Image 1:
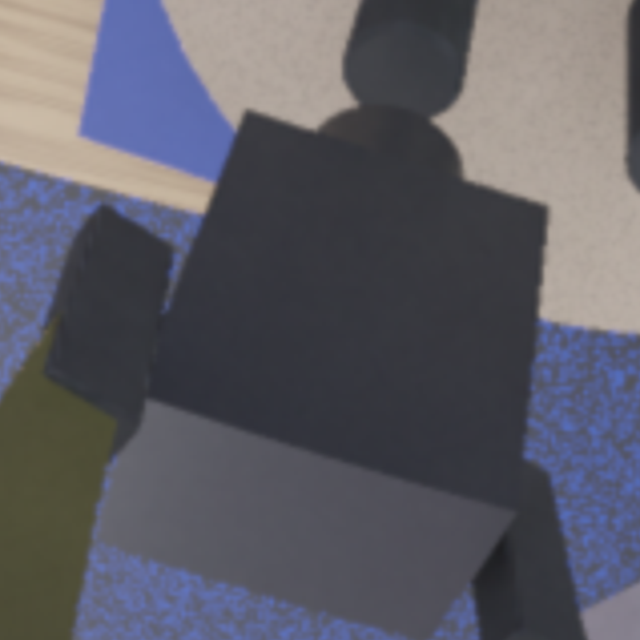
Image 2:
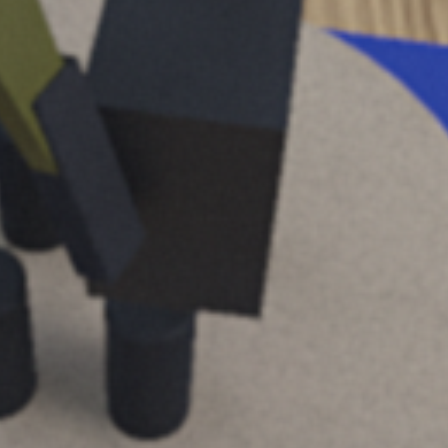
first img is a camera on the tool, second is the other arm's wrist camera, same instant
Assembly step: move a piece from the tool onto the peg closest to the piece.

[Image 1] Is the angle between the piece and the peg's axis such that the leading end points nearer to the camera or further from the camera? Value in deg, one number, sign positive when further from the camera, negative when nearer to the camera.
+0.1
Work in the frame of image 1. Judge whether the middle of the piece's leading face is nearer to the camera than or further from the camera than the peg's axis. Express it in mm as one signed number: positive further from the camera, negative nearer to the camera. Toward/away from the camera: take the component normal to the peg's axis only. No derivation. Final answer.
+6.7
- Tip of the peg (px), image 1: (401, 78)
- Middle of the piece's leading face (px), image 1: (384, 167)
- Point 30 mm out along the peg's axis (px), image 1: (370, 207)
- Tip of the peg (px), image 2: (151, 300)
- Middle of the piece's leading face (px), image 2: (187, 261)
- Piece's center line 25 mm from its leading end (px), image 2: (191, 181)
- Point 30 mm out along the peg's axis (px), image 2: (153, 210)
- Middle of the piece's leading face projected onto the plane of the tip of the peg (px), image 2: (184, 299)
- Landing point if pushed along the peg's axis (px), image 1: (397, 112)
